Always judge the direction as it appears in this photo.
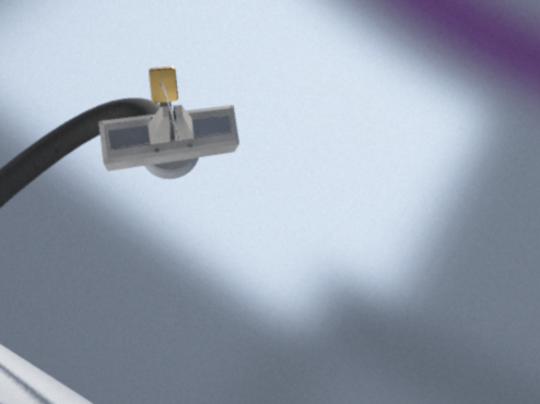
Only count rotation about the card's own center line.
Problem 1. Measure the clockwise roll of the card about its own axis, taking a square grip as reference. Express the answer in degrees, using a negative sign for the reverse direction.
-10
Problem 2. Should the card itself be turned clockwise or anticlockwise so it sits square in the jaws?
clockwise
